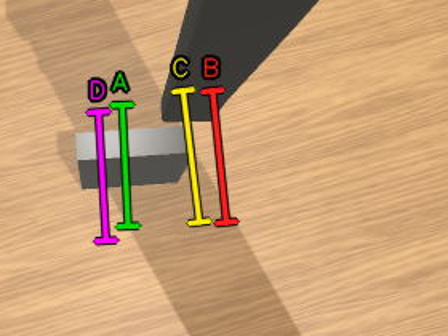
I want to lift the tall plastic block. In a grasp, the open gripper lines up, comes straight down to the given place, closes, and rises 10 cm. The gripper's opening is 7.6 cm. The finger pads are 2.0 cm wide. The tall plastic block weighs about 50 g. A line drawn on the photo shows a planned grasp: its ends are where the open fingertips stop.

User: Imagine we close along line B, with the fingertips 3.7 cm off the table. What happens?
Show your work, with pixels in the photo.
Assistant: Open fingertips: [212, 90] and [226, 222]
Way in: clear.
Between the pads: nothing. They close 0.9 cm to the side of it.
Answer: The fingers miss it, and close on air.
